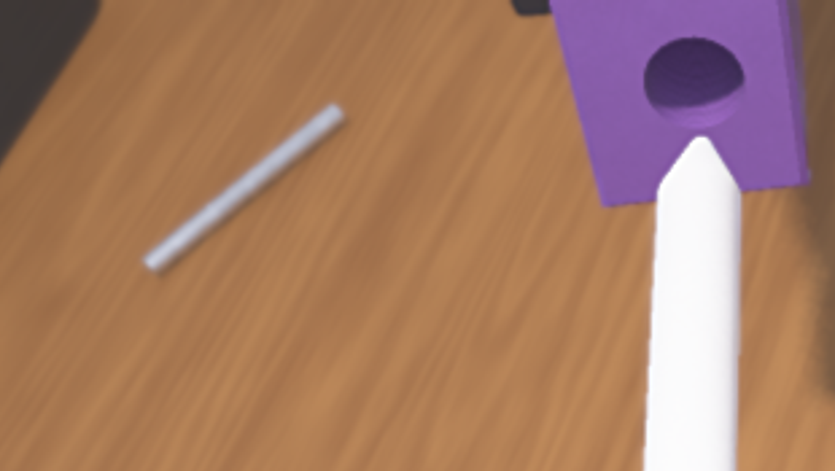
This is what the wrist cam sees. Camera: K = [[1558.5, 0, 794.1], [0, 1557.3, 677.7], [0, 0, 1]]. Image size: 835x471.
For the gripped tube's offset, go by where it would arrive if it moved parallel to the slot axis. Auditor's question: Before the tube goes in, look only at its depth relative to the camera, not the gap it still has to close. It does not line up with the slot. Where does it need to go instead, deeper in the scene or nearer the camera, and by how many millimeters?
Nearer the camera, 1.2 mm

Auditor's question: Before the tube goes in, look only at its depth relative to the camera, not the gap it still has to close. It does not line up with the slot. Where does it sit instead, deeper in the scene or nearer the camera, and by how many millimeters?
Deeper in the scene, 1.2 mm

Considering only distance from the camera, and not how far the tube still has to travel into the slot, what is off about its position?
It is too far from the camera

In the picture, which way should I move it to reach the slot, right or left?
left

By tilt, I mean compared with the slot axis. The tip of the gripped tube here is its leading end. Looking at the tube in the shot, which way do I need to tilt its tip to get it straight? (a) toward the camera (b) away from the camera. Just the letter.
b
